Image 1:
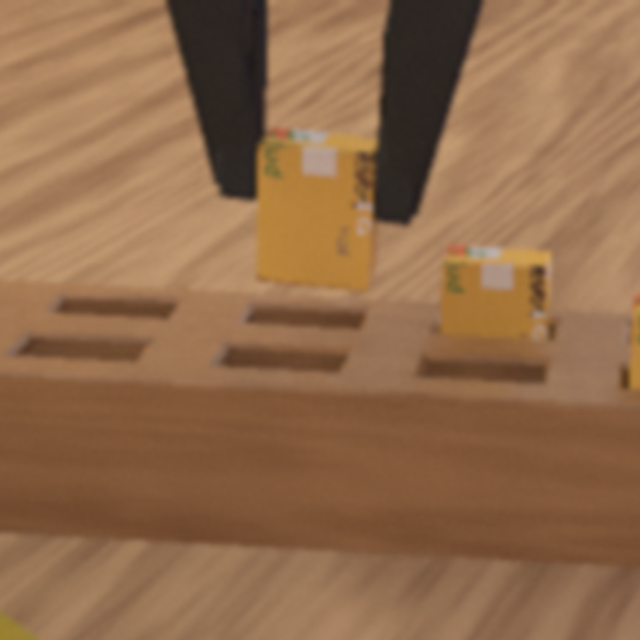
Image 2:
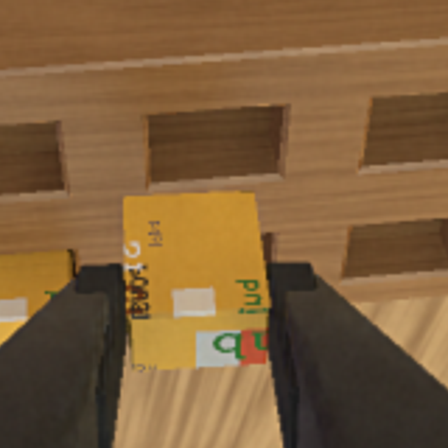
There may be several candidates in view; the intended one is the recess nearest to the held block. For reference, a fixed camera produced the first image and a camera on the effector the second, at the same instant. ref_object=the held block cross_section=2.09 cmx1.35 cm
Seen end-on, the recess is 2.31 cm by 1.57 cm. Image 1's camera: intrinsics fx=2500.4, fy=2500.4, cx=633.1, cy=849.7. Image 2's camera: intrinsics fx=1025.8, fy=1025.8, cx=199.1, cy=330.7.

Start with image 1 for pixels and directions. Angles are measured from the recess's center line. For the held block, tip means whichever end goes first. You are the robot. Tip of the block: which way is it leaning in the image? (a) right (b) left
b

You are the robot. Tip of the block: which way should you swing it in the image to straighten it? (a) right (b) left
a

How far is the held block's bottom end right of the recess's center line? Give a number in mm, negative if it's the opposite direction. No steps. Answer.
7

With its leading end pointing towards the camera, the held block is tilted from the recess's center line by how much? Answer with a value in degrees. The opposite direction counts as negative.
-1

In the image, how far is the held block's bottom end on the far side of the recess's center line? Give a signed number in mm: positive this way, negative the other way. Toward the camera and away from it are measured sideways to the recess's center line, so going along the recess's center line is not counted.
1

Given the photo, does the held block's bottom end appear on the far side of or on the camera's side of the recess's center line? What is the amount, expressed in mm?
Far side, 1 mm

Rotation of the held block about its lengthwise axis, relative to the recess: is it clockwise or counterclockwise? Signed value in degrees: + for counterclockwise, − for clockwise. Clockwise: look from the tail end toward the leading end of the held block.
0
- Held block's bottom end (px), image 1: [316, 277]
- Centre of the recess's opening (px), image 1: [282, 357]
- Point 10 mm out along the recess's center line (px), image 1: [281, 305]
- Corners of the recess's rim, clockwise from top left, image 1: [228, 342], [347, 349], [337, 371], [214, 365]
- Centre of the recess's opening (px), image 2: [216, 149]
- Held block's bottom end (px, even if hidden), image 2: [188, 221]
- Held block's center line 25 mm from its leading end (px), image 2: [198, 338]
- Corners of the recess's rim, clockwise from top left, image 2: [147, 118], [284, 108], [279, 177], [151, 187]
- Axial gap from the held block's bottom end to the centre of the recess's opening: 15 mm
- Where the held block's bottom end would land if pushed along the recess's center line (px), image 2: [179, 159]
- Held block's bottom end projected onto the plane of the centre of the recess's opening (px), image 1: [316, 356]

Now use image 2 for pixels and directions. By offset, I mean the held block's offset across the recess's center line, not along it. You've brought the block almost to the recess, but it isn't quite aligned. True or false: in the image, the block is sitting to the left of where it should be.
True

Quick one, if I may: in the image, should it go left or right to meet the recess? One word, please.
right
